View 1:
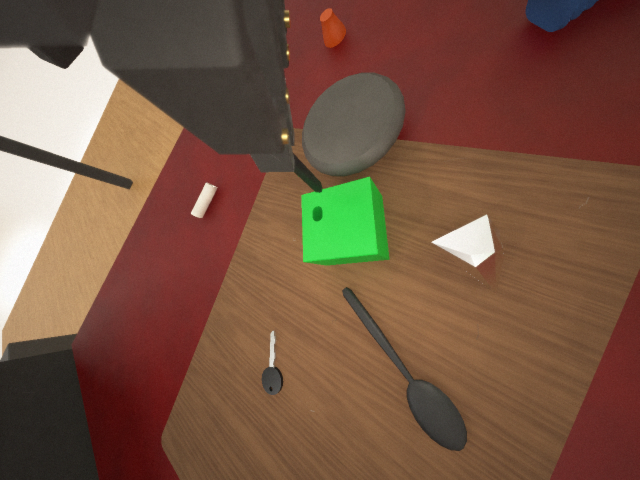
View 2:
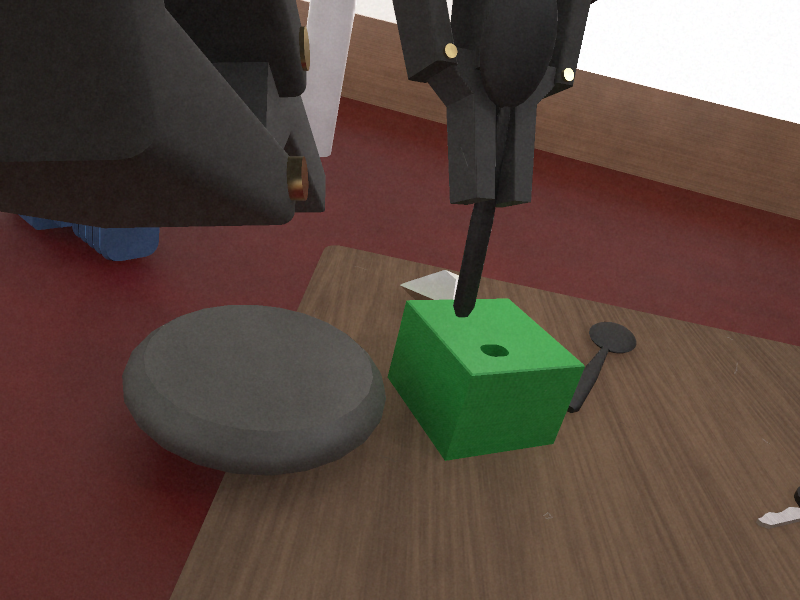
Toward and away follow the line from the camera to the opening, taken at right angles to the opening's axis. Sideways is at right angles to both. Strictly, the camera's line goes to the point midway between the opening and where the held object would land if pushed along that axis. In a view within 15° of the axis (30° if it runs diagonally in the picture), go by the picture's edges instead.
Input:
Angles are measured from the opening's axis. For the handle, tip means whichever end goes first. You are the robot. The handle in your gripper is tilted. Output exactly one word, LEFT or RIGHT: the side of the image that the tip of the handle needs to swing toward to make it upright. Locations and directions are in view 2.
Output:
LEFT
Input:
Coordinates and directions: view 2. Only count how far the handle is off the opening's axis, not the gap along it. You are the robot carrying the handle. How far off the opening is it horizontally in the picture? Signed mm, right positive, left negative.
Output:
-16.1 mm
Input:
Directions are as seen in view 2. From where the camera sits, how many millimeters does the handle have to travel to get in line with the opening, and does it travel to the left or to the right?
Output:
16.1 mm, to the right
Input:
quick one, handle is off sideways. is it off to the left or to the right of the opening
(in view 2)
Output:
to the left
